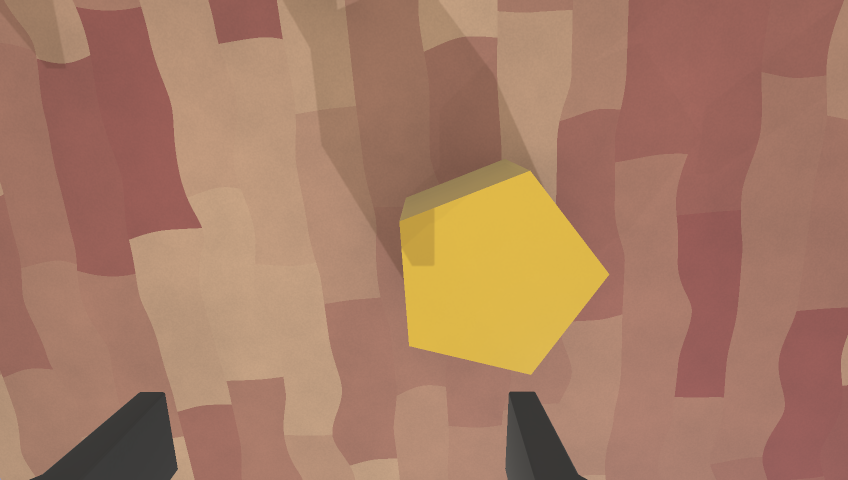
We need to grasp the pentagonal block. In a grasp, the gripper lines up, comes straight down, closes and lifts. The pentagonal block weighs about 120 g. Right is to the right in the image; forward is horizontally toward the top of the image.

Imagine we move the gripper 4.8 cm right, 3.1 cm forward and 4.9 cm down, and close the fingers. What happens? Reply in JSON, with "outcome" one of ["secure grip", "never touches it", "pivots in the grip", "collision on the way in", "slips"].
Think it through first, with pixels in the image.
Open fingertips: (373, 260) and (625, 259)
Their height above the table: 2.8 cm
Way in: clear.
The fingers overlap it by 1.7 cm from their tips.
Width at the pads: 6.3 cm
Once gripped, the pads press on it head-on.
Weight: about 120 g
Center of mass: (486, 259), 0.3 cm horizontally from the middle of where it's gripped
The pads can hold that.
Answer: {"outcome": "secure grip"}
